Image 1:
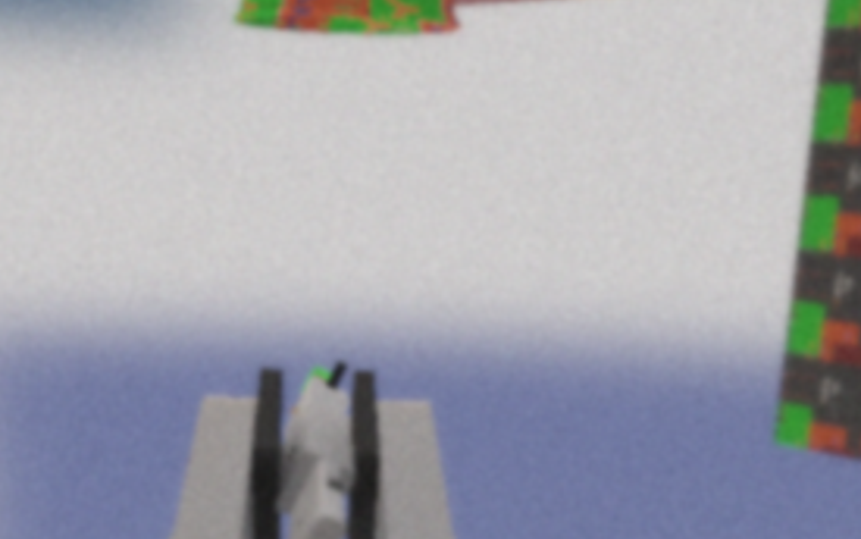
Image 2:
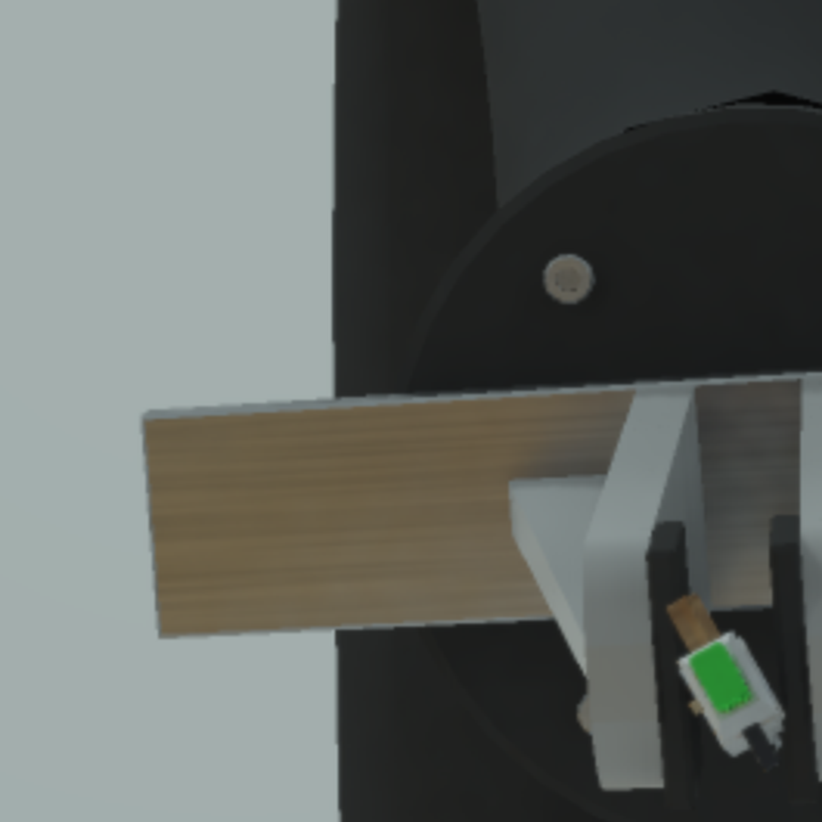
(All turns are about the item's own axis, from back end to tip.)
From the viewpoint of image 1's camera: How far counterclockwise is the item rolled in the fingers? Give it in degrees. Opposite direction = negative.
-26
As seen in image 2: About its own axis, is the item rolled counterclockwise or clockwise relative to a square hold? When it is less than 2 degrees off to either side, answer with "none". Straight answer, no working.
counterclockwise
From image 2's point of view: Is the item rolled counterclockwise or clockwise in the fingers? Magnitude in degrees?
counterclockwise, 26 degrees
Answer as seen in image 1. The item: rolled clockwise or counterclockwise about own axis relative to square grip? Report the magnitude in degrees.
clockwise, 26 degrees
